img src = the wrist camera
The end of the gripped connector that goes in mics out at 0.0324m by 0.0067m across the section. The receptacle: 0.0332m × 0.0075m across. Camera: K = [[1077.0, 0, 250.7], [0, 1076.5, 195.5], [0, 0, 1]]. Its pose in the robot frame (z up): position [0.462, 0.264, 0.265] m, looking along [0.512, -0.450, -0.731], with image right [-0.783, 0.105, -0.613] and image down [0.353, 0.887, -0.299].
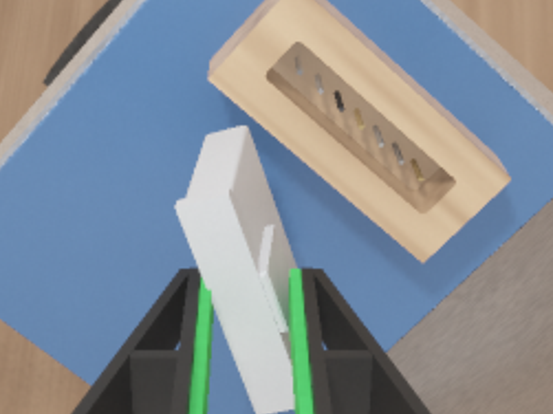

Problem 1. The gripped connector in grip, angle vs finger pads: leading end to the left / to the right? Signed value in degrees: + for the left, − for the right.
-5
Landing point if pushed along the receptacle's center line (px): (259, 220)
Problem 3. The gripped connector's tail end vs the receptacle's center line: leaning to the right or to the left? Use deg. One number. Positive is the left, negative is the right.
6
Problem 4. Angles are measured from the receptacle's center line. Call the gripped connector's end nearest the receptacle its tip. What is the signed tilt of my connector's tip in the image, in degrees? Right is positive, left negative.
6°
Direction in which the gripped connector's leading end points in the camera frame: [0.09, -0.45, 0.89]
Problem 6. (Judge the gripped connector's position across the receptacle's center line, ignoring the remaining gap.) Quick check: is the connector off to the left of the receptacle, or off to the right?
It's off to the left.
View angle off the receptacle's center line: 19°
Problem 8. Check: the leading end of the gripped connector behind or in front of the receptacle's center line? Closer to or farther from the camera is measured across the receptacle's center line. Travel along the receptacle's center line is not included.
Behind
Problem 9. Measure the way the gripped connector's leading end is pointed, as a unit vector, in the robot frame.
[0.22, -0.79, -0.57]
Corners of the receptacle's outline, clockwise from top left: (297, 38), (458, 182), (423, 216), (262, 76)
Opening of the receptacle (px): (362, 130)
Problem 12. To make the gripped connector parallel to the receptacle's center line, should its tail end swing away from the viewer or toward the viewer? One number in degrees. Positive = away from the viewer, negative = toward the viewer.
-4
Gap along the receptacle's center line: 1 mm
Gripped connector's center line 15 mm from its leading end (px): (250, 273)
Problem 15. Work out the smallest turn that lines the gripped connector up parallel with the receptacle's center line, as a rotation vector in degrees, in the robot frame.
[1, -4, 6]
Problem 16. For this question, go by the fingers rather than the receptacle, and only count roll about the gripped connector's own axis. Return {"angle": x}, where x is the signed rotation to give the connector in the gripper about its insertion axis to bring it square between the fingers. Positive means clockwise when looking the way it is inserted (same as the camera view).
{"angle": 18}
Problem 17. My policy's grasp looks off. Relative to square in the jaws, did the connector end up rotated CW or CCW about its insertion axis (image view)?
CCW
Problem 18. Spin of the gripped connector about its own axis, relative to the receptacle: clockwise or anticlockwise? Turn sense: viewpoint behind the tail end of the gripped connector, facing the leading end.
Clockwise
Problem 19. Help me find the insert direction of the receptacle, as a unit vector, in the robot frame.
[0.34, -0.75, -0.56]
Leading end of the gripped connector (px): (259, 223)
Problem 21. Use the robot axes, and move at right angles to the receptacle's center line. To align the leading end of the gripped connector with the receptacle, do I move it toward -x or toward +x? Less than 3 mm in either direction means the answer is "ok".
-x
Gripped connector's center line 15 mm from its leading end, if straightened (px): (260, 266)
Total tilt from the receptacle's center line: 7°
